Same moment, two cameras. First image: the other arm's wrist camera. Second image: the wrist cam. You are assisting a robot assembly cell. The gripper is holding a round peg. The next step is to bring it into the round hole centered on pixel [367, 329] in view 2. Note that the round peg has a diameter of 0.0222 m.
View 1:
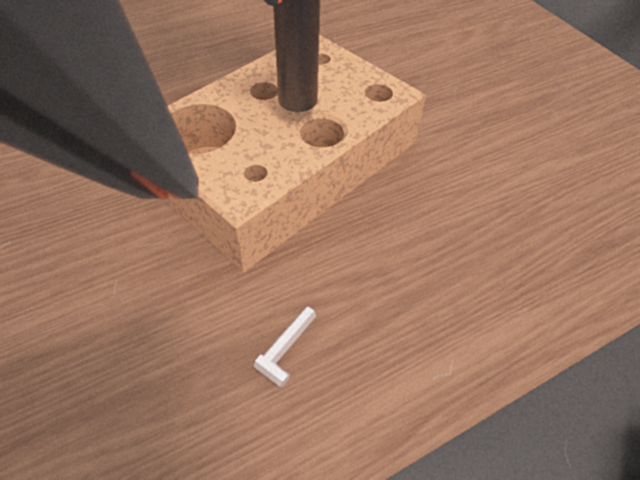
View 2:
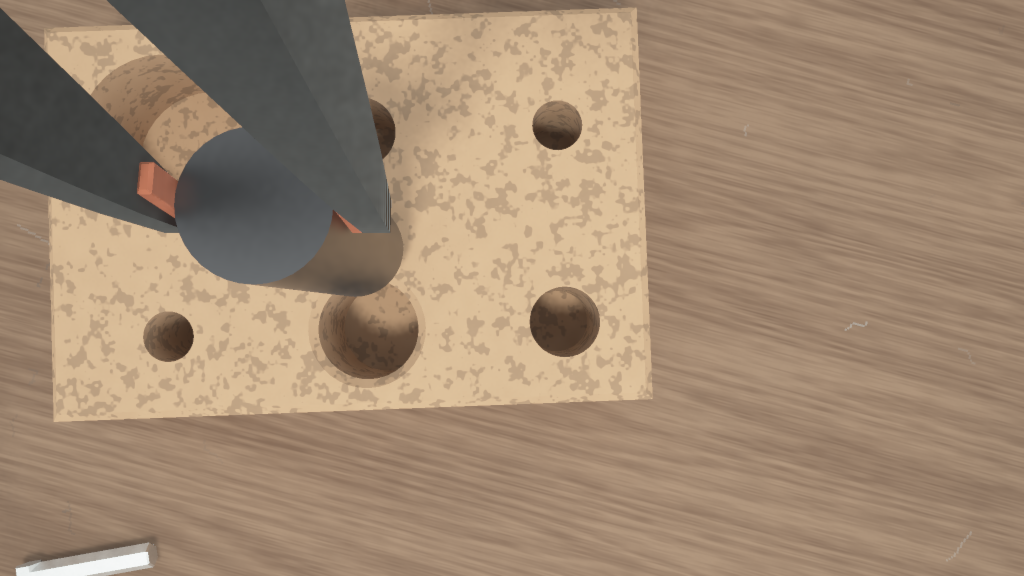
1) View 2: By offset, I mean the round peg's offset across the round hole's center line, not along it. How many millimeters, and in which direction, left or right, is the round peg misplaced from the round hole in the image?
0.9 mm, left
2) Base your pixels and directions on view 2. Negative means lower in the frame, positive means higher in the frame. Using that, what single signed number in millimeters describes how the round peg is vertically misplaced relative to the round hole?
+18.8 mm
